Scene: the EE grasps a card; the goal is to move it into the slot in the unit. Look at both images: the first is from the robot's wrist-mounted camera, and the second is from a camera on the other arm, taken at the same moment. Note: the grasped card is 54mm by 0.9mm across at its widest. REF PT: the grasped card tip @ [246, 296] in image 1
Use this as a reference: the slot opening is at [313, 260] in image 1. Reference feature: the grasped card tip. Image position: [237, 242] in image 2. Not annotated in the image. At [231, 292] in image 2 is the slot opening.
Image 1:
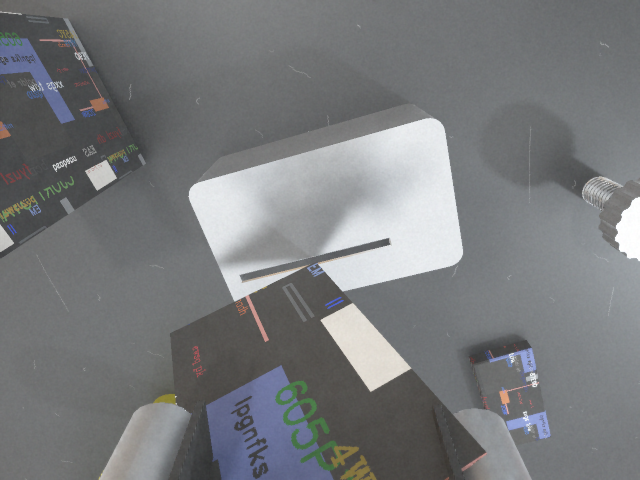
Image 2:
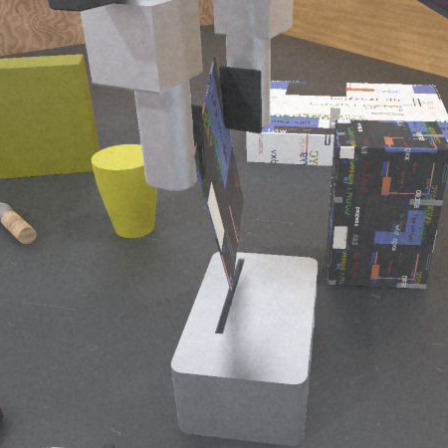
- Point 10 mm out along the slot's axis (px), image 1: [312, 274]
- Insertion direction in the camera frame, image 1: [0.01, -0.44, 0.90]
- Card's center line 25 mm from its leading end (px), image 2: [229, 210]
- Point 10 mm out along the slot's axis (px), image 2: [230, 274]
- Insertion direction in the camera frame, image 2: [0.01, 0.85, 0.53]
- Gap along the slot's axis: 11.9 mm
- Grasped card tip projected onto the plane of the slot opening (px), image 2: [238, 263]
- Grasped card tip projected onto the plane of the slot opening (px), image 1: [251, 279]

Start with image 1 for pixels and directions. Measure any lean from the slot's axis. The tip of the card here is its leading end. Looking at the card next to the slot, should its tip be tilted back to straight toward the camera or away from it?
Its tip should be tilted back toward the camera.

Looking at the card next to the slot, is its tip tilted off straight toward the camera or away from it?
Its tip is tilted off away from the camera.

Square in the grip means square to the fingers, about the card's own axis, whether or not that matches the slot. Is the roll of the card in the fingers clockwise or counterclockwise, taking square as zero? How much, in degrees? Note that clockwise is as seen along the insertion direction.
19.8 degrees counterclockwise

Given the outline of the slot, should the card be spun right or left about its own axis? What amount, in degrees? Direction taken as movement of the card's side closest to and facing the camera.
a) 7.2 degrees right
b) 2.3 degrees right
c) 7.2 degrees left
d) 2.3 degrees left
b

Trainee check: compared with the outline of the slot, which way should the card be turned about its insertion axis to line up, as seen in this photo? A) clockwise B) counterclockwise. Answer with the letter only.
A

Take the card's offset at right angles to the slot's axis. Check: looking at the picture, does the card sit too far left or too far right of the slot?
Too far left

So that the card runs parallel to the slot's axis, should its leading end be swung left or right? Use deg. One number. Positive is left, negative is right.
-20.4

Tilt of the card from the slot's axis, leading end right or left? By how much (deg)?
20.4 degrees left

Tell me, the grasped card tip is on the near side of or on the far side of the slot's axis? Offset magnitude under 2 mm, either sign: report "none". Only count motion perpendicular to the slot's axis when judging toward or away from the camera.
Far side
